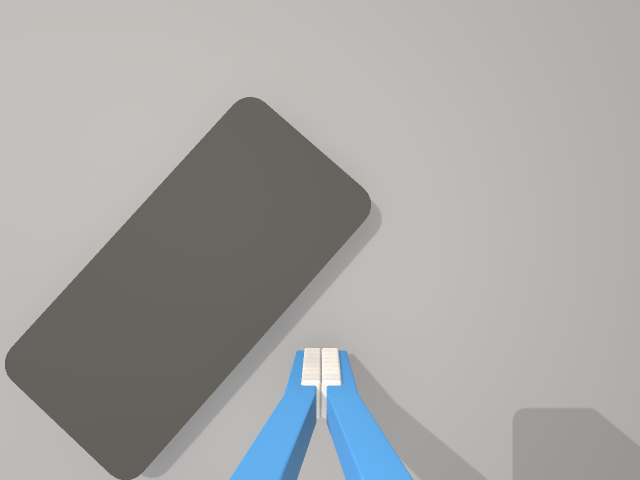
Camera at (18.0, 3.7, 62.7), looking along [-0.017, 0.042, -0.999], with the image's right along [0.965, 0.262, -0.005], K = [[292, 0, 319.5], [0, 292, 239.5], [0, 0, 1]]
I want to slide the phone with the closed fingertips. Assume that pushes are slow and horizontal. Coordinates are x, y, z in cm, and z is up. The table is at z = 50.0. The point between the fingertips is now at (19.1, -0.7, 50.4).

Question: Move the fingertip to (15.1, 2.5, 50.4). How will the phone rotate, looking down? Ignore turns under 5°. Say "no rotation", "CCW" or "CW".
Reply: CCW

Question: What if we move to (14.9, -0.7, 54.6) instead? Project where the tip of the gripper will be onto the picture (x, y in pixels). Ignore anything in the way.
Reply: (168, 380)
